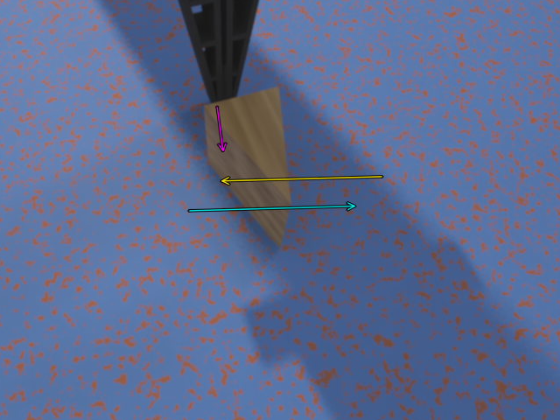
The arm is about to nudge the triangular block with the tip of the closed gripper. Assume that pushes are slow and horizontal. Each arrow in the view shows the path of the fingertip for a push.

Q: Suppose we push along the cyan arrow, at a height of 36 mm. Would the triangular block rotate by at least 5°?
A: Yes
